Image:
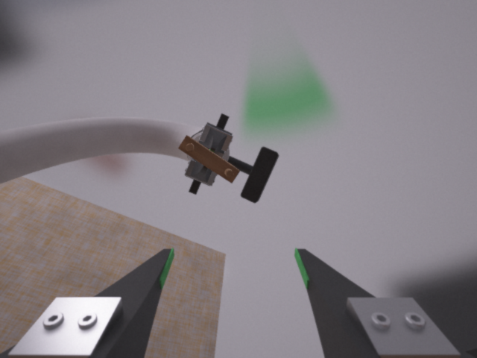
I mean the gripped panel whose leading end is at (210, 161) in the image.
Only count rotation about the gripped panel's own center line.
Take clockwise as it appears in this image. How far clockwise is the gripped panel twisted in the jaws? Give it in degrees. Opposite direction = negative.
+10
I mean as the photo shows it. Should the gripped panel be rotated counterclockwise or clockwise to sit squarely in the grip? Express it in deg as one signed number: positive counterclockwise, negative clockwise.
+10
